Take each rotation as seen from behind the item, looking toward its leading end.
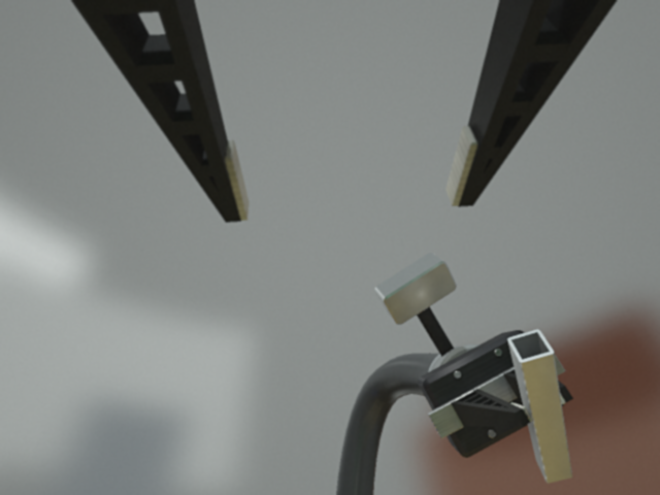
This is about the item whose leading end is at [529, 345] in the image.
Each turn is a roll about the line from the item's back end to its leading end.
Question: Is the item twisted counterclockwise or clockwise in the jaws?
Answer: Counterclockwise
